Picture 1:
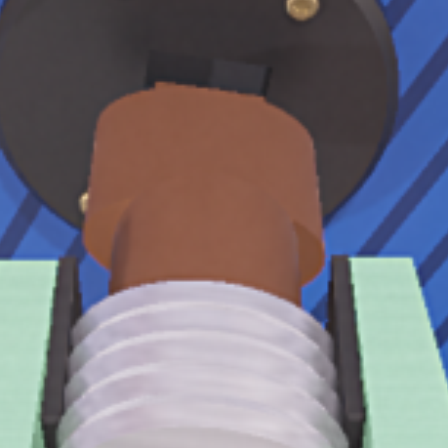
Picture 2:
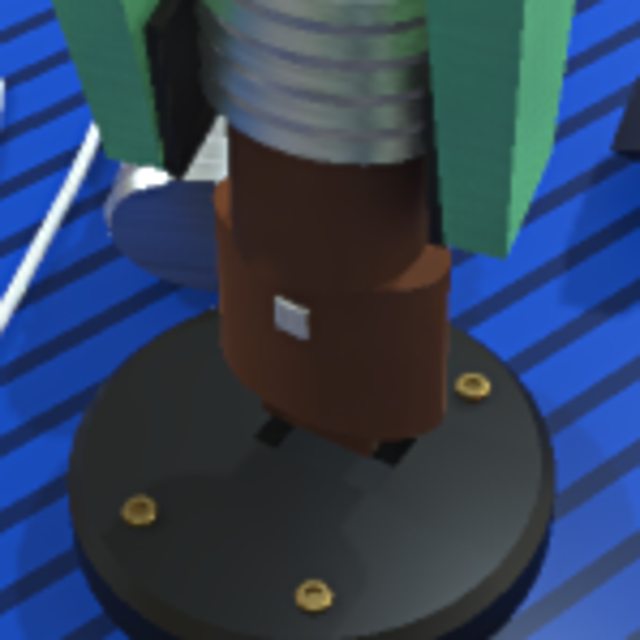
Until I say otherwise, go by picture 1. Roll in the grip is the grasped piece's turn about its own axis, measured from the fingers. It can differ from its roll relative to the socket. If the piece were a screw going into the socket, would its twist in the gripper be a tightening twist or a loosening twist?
It would be a tightening twist of 10 degrees.

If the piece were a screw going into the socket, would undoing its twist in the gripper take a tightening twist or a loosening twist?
It would take a loosening twist of 10 degrees.
